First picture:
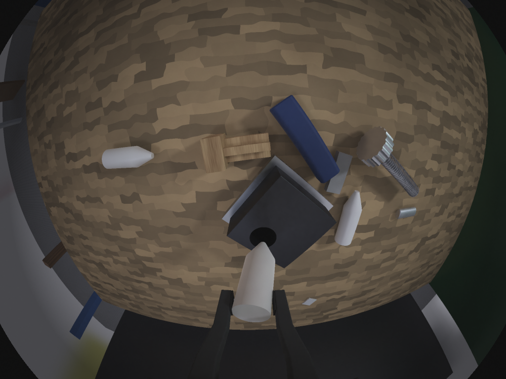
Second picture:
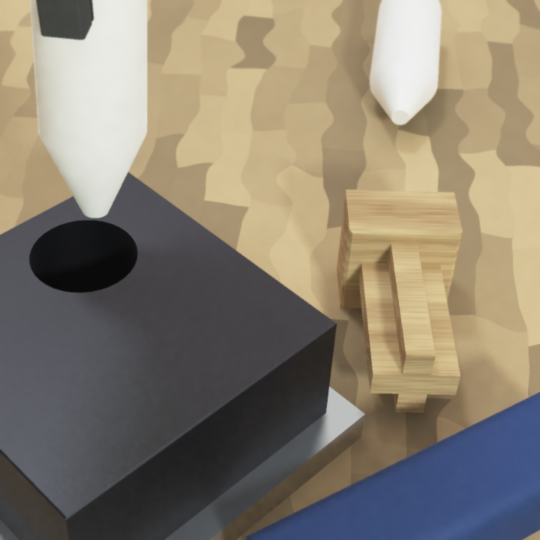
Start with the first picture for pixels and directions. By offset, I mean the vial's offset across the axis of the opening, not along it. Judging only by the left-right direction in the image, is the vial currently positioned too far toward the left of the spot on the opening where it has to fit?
Yes
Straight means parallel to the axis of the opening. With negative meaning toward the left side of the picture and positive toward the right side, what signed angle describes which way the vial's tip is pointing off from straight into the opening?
+8°
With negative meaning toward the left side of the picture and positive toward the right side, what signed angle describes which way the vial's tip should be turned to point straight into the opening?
-8°
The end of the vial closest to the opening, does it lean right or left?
It leans right.
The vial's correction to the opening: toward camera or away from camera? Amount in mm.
Away from camera, 4.2 mm.
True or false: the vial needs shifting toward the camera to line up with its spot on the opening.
False
